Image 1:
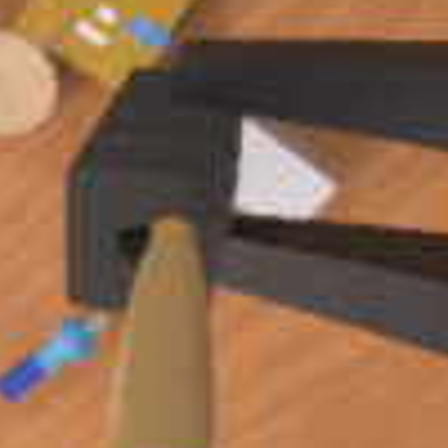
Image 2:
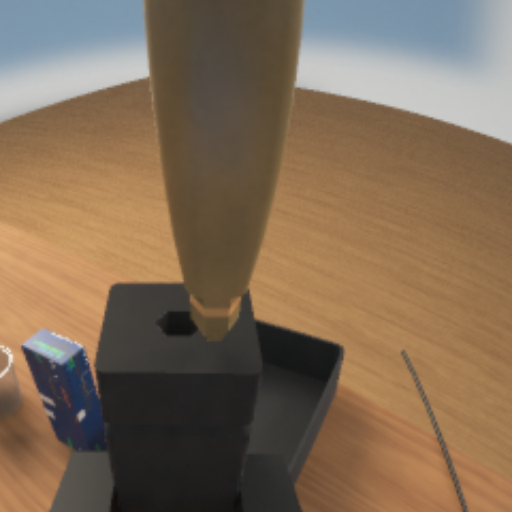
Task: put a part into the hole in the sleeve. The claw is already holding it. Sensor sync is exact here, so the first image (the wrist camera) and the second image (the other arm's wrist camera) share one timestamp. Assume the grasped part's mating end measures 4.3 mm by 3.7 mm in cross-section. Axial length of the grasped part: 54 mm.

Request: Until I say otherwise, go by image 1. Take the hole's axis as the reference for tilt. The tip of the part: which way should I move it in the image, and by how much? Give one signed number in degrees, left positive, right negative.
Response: -7°
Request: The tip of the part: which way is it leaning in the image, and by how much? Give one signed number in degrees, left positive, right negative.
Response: 7°
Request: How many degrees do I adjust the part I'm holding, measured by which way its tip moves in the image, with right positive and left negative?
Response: 7°
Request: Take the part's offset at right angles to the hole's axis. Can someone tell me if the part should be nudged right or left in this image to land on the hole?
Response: It should be nudged left.
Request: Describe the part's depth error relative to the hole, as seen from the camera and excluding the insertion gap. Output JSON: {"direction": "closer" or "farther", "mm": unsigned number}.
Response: {"direction": "closer", "mm": 4}
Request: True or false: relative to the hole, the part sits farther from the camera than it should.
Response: False
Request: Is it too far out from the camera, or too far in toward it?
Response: Too far in toward the camera, 4 mm.
